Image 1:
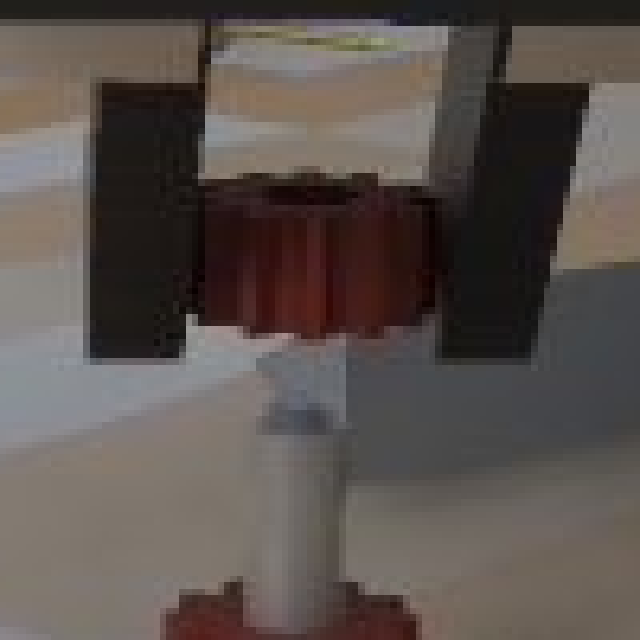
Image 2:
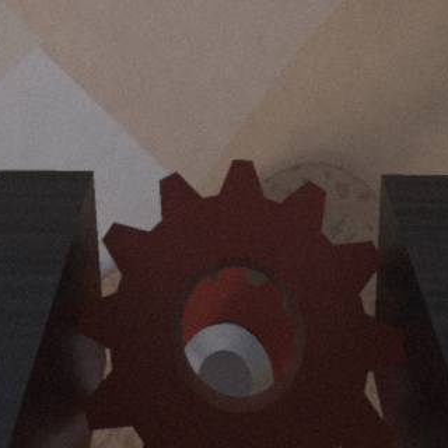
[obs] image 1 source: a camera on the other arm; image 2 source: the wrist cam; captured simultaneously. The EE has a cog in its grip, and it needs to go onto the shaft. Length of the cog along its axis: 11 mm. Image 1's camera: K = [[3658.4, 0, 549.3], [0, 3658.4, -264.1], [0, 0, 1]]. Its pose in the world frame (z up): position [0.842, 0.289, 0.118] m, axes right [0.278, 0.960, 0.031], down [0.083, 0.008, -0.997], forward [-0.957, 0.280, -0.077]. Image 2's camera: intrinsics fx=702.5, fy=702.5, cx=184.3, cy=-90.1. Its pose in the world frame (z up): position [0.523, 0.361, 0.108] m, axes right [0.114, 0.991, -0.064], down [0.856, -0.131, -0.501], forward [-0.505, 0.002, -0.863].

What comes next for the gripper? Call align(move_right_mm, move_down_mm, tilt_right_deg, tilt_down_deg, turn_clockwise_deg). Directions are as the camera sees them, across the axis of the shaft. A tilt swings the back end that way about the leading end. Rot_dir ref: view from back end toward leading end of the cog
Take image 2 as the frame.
align(-1.3, 4.2, 0, 0, 0)

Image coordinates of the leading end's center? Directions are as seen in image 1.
[308, 310]

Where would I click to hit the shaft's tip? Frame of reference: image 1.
[296, 401]

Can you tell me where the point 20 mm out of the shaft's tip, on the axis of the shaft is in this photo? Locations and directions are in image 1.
[302, 180]

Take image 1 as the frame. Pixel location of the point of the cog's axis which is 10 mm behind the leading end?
[311, 202]

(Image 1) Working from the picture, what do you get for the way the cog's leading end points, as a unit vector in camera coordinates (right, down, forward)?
[-0.03, 1.00, 0.08]

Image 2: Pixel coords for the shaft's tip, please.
[224, 382]

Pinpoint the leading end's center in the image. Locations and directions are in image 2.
[237, 329]

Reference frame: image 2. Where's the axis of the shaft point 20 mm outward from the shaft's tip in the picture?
[219, 406]

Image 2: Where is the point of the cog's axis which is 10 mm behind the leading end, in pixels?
[237, 331]

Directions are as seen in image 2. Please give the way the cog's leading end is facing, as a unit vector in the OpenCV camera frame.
[0.06, 0.50, 0.86]

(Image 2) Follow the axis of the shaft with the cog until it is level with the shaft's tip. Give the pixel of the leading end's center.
[237, 328]

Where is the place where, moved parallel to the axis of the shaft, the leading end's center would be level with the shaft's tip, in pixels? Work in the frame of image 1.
[306, 389]

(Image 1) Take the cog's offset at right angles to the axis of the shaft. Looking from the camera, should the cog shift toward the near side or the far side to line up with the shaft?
Near side

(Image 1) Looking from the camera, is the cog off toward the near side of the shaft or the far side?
Far side
